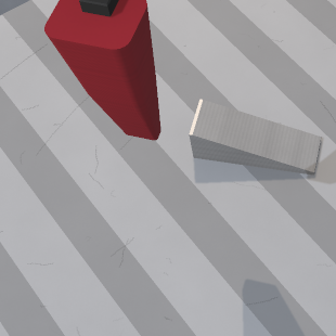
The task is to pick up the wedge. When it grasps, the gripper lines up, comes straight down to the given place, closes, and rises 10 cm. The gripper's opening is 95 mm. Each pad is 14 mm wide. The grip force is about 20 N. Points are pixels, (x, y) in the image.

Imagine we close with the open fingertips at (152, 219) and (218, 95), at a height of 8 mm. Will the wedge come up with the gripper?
No
